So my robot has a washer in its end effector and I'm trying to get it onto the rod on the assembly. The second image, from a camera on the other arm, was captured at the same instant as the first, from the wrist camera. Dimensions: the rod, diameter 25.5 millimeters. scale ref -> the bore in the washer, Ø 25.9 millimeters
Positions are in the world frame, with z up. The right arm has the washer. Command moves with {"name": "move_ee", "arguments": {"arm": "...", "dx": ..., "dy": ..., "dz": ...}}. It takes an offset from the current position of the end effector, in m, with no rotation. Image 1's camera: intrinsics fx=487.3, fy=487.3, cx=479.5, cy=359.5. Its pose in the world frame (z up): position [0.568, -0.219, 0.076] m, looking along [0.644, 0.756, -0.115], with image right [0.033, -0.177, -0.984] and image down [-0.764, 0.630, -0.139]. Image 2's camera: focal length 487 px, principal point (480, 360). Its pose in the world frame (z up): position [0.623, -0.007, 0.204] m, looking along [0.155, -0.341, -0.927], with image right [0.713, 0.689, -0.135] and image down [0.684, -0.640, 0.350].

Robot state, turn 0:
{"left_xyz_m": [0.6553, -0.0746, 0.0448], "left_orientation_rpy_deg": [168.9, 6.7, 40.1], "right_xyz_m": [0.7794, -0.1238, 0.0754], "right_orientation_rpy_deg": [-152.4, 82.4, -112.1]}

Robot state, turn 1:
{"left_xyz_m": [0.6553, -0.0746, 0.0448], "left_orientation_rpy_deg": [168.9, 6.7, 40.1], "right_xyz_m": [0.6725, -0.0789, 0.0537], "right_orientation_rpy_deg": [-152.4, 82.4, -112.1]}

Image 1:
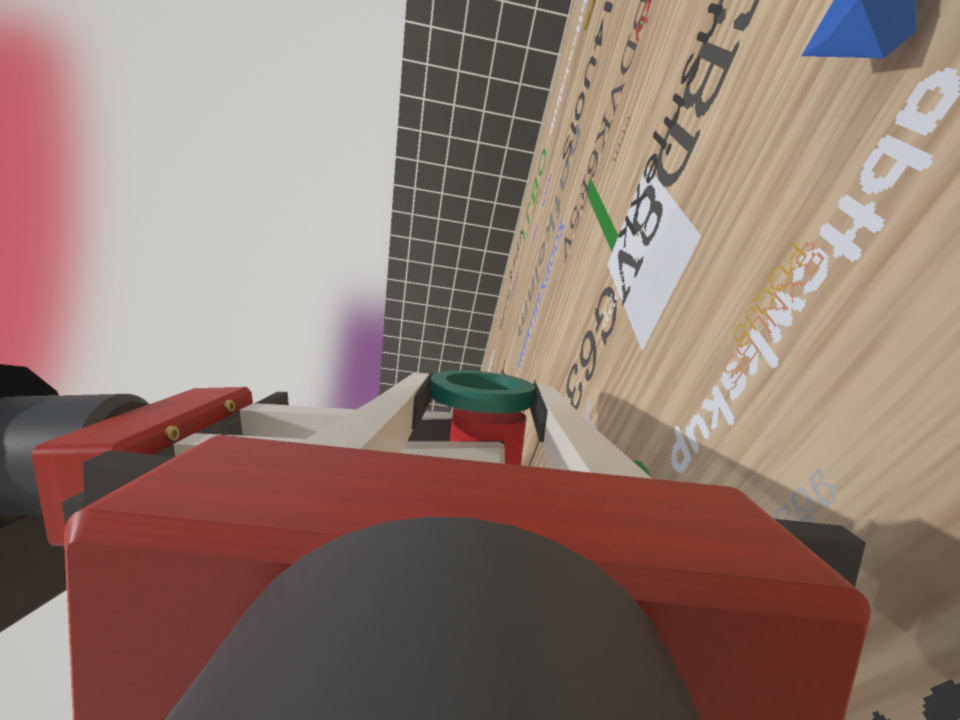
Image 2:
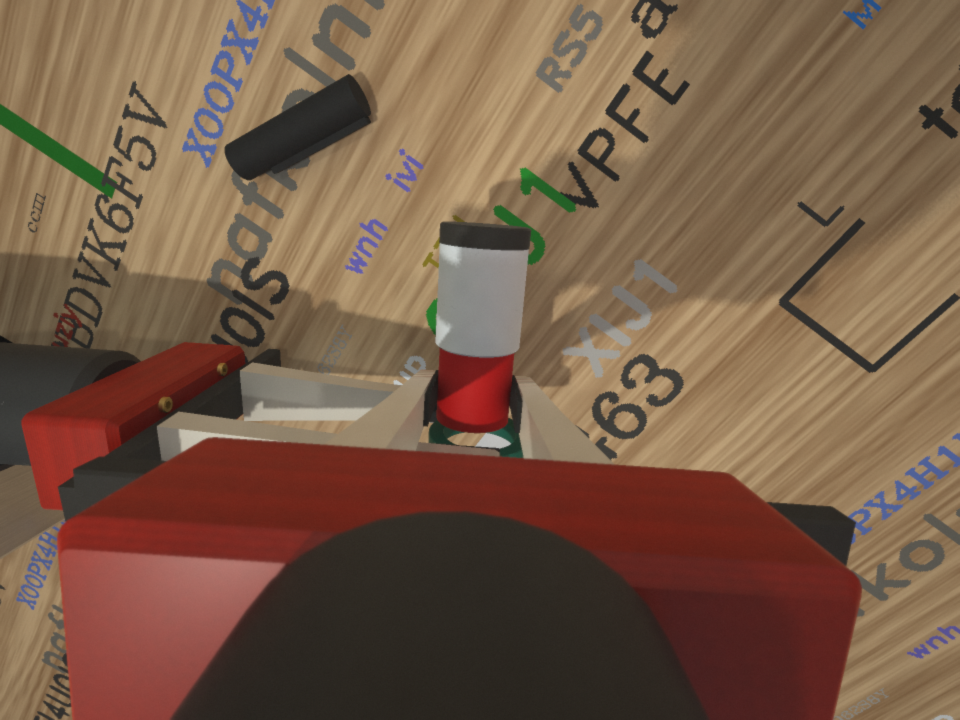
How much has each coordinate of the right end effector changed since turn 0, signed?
[-0.1069, 0.0449, -0.0217]
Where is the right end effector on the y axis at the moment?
-0.0789
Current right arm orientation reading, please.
[-152.4, 82.4, -112.1]
